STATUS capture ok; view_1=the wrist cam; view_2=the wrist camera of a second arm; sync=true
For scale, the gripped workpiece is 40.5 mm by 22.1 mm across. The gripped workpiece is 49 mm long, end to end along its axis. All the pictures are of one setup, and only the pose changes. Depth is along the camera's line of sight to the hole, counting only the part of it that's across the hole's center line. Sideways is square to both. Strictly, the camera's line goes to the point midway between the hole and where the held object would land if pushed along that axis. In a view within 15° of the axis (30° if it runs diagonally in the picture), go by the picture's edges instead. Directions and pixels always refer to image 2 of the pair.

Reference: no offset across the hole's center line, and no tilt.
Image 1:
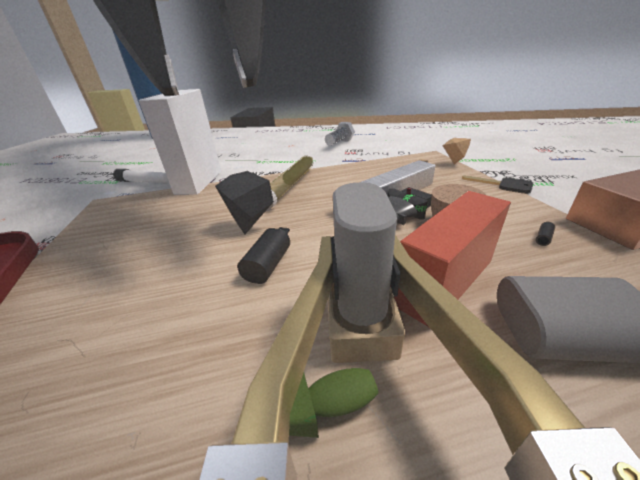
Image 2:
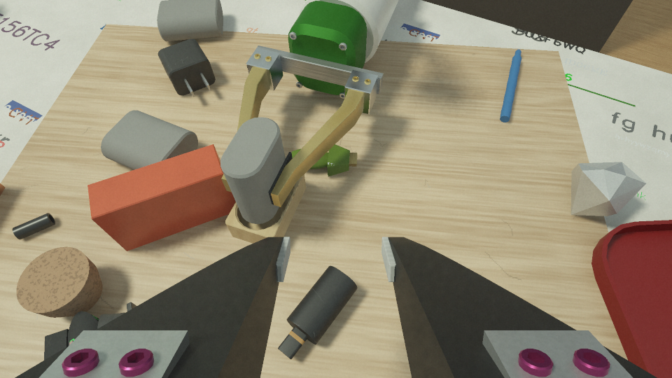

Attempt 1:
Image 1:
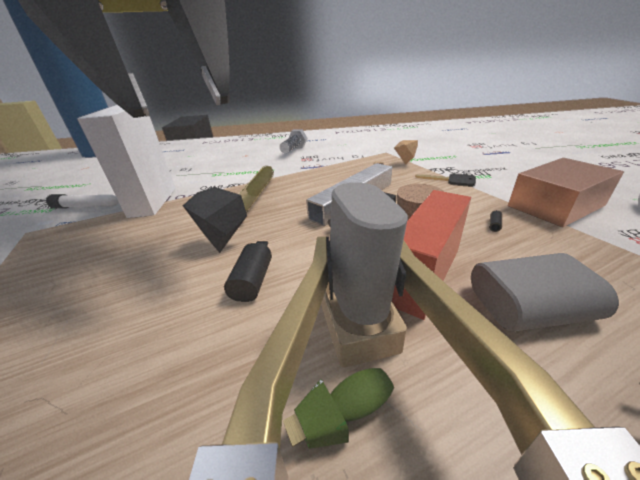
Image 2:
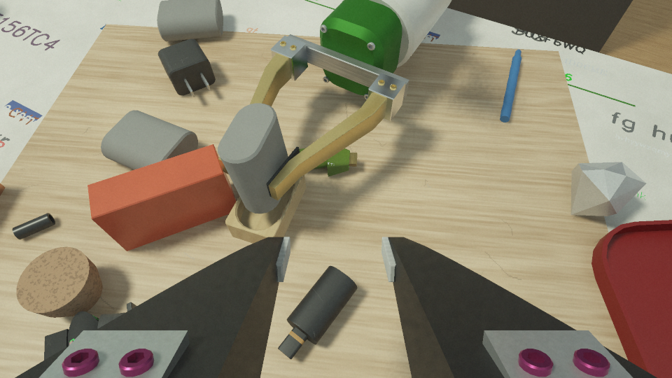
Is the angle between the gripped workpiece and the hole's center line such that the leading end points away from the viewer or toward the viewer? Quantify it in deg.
2.4 degrees toward
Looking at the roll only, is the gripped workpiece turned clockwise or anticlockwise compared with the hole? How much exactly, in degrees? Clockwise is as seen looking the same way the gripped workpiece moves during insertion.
2.3 degrees anticlockwise
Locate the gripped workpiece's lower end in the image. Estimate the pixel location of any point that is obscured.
(268, 186)
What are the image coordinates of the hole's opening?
(266, 196)

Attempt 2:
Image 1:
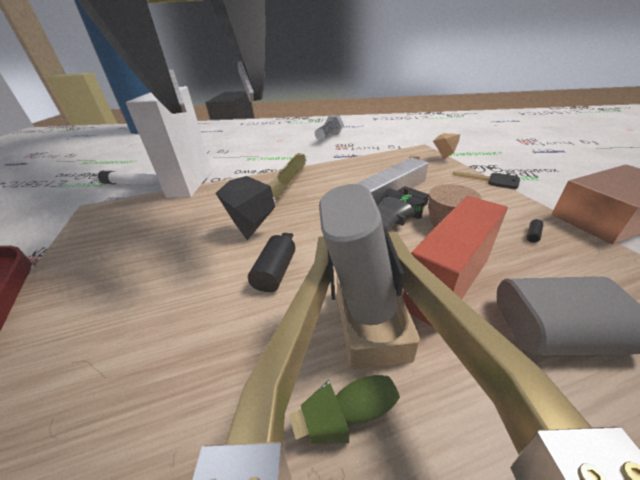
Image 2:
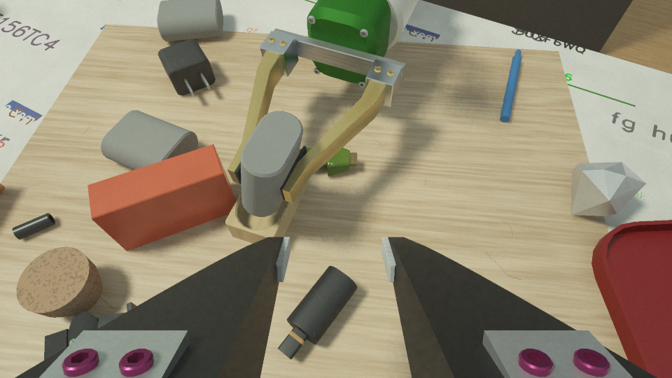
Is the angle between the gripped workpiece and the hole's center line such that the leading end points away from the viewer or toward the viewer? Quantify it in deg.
9.0 degrees away
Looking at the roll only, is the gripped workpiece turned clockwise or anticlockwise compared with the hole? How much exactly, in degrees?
1.7 degrees clockwise
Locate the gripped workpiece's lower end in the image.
(268, 187)
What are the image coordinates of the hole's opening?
(266, 196)

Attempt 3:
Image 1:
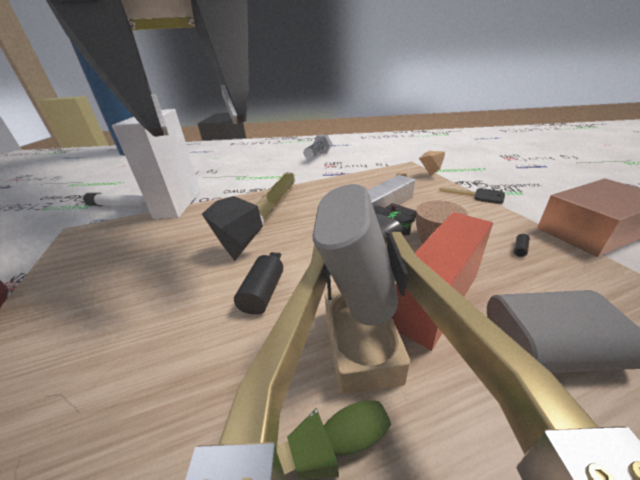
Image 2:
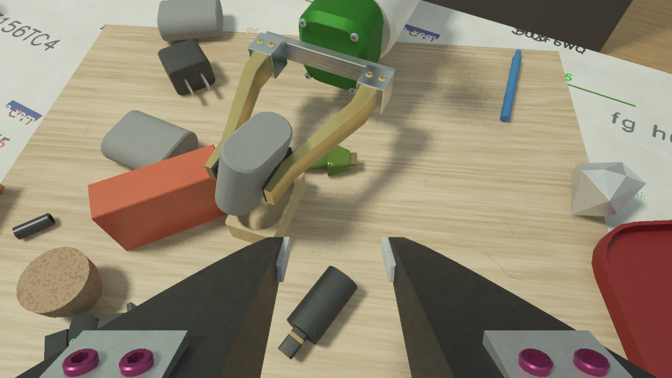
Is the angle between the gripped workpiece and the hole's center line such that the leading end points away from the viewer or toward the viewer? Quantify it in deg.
10.4 degrees away
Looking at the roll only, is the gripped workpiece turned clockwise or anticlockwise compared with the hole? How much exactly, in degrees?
14.1 degrees clockwise
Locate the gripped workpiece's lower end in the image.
(246, 188)
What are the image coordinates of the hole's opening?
(266, 196)
